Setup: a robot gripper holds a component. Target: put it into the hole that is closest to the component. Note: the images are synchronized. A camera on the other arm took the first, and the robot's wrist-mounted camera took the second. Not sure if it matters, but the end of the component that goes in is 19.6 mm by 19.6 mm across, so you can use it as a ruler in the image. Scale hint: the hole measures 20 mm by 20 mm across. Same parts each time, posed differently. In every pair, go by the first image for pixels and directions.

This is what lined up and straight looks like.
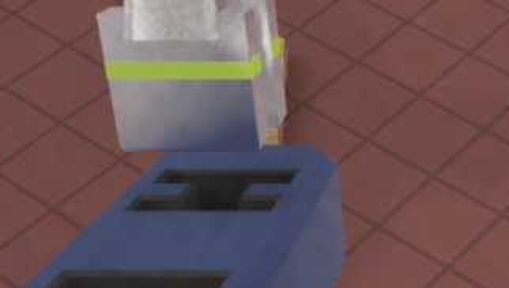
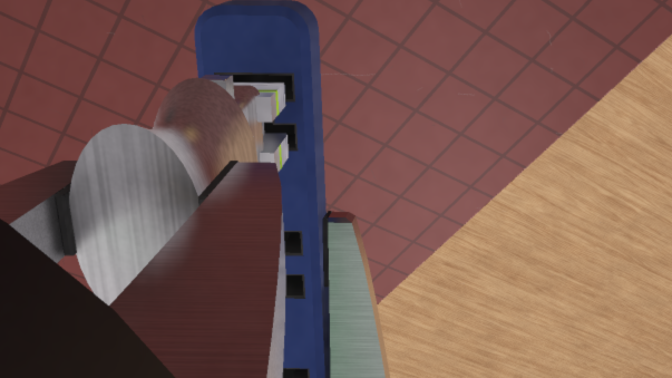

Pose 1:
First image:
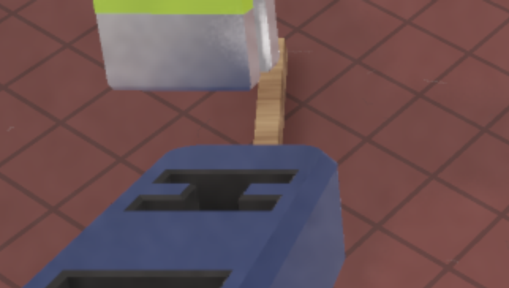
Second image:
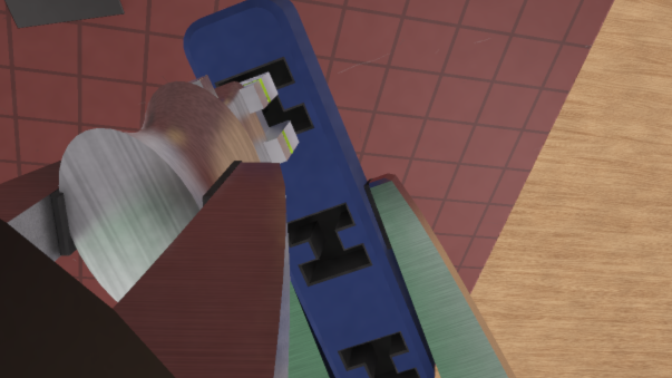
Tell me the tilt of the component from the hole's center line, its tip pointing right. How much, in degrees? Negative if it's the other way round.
0
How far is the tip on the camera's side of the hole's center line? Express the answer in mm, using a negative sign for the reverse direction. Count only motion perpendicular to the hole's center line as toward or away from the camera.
-0.1
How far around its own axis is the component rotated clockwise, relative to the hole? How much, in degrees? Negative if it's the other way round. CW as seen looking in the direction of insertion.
0
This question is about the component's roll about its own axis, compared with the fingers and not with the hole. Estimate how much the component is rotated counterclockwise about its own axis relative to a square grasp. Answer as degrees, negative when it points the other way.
21
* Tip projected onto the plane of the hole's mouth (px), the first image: (215, 188)

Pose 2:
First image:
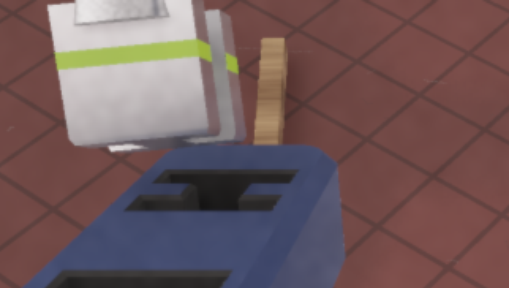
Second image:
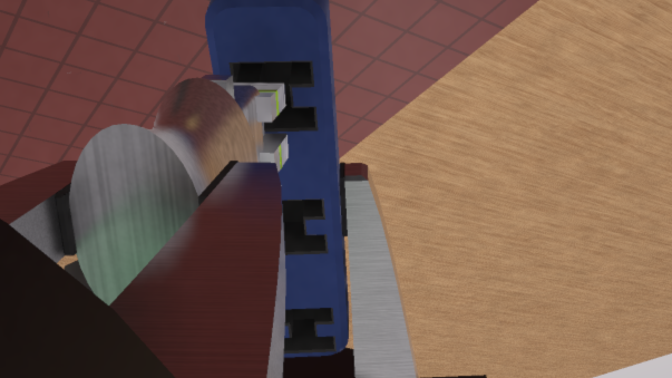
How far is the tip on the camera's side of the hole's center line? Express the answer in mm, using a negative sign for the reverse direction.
0.1
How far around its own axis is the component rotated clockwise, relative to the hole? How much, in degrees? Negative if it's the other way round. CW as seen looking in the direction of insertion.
0
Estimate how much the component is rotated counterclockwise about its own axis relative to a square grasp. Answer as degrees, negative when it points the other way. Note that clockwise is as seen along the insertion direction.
0
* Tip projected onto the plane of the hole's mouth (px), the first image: (171, 192)

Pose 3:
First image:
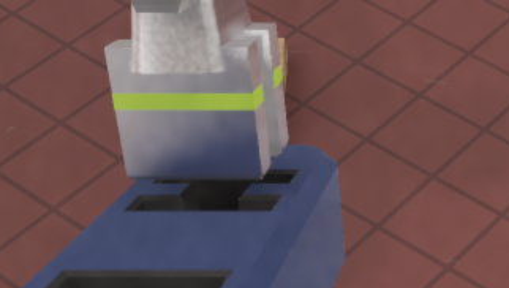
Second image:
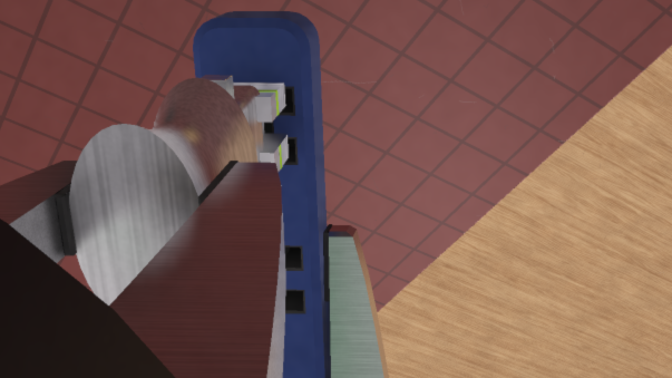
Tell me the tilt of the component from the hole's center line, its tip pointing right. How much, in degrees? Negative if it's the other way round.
0
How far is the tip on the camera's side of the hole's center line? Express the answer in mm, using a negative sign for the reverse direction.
-2.7
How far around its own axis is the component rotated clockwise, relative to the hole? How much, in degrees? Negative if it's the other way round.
0
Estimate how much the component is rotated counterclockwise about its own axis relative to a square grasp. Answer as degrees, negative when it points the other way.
0
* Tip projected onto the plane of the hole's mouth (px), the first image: (215, 183)

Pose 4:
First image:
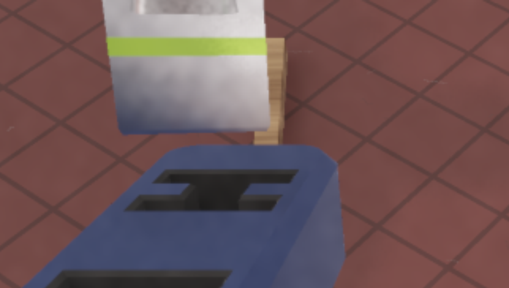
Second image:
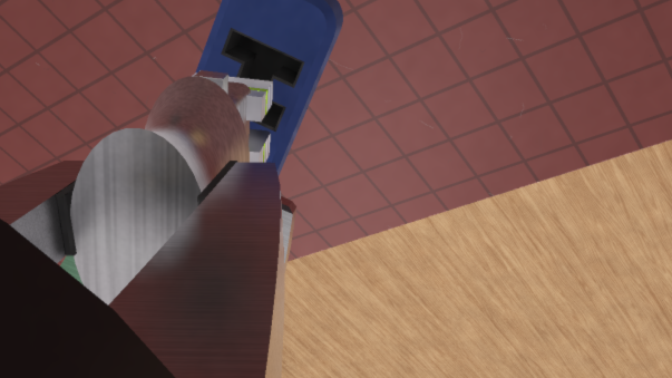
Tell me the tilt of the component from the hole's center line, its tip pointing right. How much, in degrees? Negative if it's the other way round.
-3
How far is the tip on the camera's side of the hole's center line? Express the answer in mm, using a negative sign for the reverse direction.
6.5
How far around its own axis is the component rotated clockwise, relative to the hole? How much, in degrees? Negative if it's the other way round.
-18
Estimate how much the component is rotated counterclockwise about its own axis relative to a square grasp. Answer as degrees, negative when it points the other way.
-7
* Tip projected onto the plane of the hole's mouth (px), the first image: (204, 202)

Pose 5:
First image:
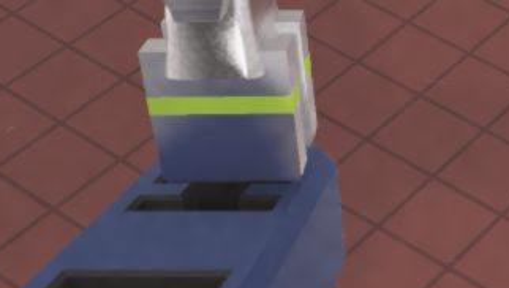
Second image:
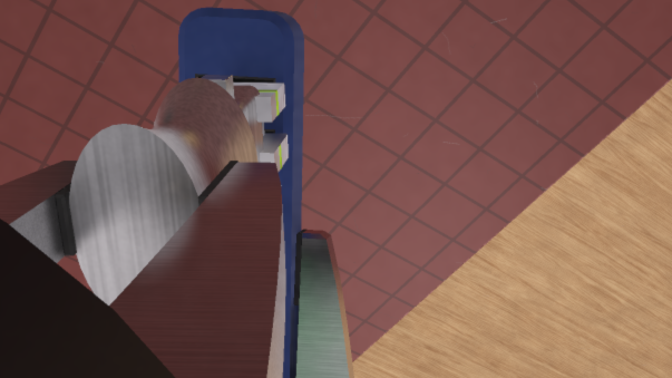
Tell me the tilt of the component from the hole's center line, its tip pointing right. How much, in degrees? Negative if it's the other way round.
2
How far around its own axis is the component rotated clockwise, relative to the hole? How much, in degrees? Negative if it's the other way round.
-3
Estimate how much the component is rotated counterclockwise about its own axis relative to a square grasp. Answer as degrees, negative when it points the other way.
0
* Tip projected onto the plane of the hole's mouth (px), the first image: (248, 188)
